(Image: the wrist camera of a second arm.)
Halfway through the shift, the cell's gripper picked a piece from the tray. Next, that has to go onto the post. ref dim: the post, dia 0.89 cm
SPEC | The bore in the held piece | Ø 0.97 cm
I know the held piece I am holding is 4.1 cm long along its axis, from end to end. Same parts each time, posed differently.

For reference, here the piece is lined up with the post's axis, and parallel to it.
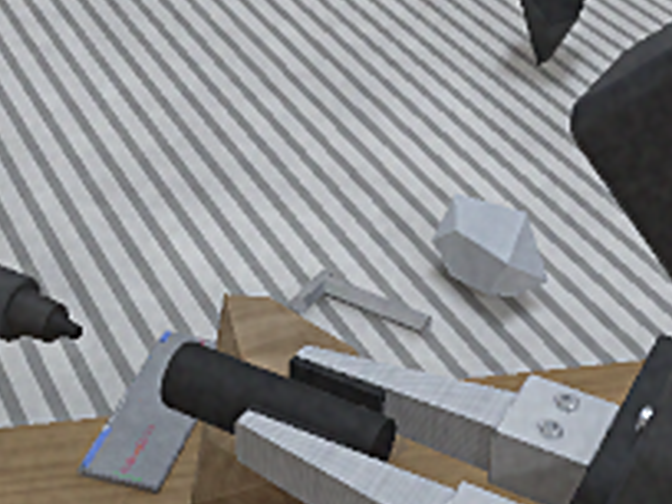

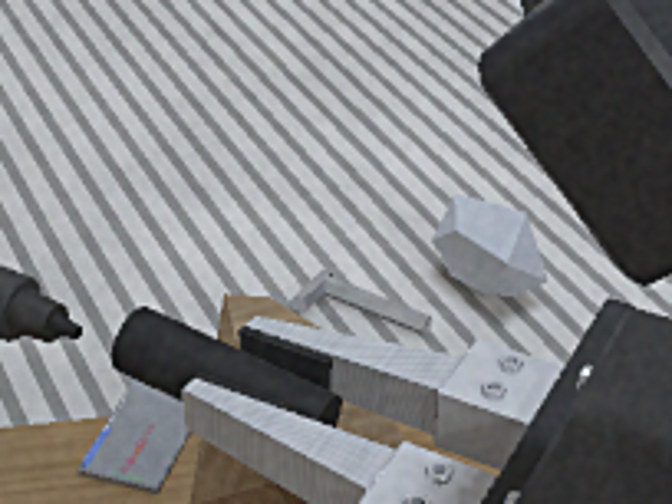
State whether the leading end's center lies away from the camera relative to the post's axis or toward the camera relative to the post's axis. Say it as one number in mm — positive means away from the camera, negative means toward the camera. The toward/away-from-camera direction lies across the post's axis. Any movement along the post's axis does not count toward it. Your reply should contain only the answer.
-2.3

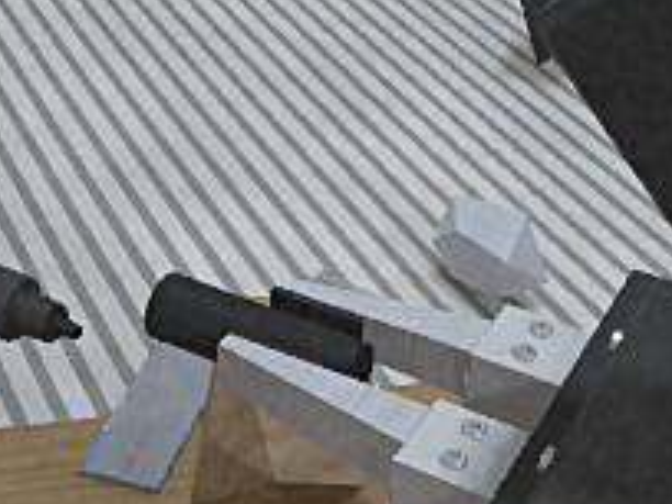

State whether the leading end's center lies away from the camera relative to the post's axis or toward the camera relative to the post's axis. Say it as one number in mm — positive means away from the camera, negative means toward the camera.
0.7

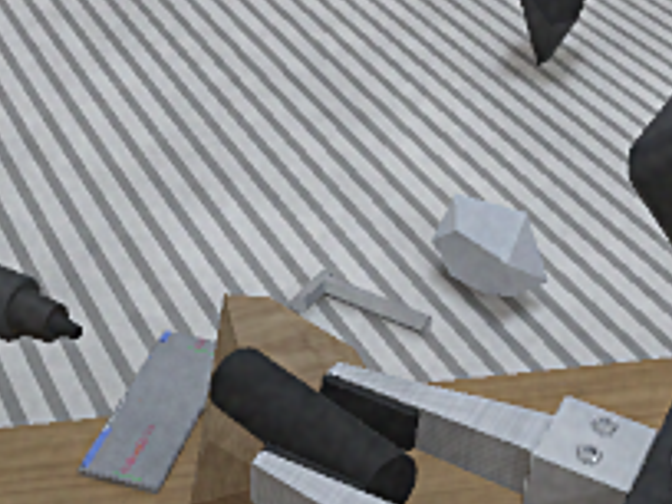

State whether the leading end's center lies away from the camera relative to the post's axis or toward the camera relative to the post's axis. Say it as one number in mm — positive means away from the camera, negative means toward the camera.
5.1

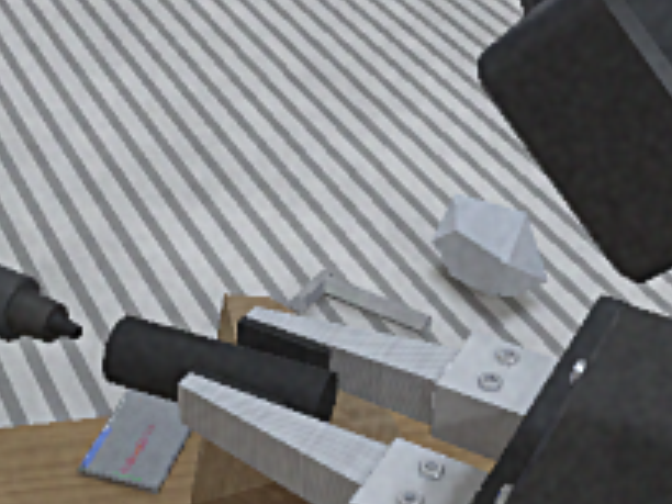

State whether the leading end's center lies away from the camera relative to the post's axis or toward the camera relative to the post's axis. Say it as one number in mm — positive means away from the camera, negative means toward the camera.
-2.3

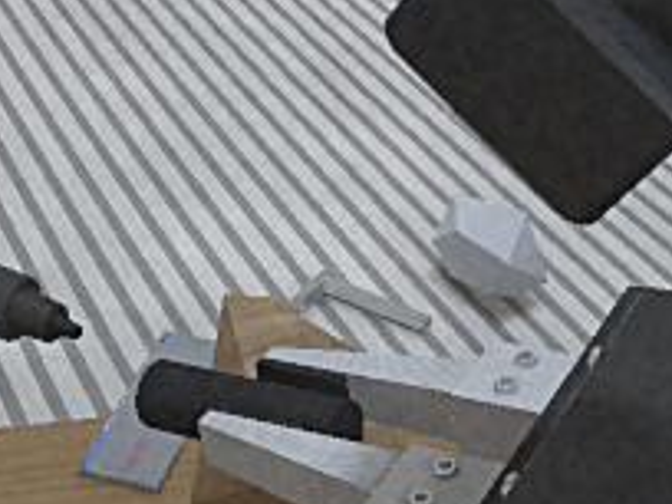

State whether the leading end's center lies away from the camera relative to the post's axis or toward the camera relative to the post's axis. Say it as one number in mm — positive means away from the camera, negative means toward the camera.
3.9

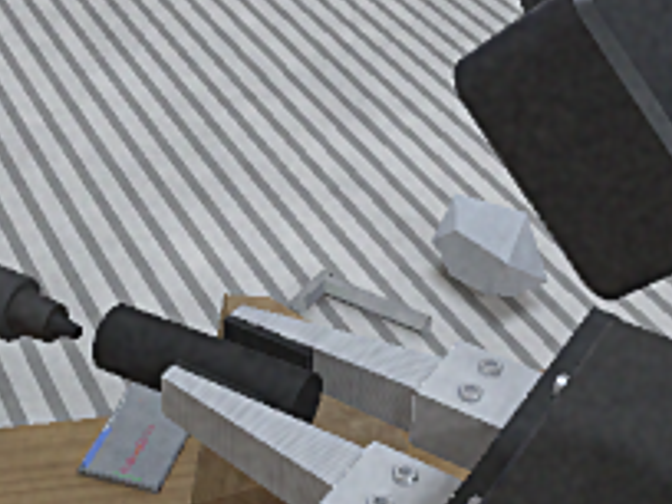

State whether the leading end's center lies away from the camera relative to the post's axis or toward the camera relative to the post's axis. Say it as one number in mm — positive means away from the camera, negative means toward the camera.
-1.7

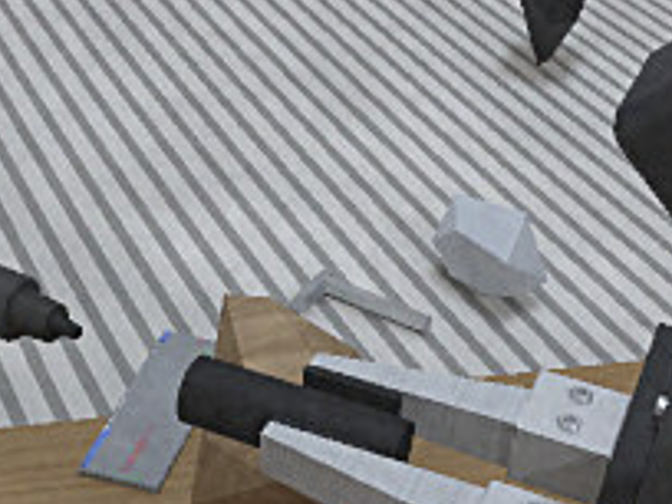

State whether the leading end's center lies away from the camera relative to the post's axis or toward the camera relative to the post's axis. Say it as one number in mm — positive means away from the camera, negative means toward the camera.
1.4
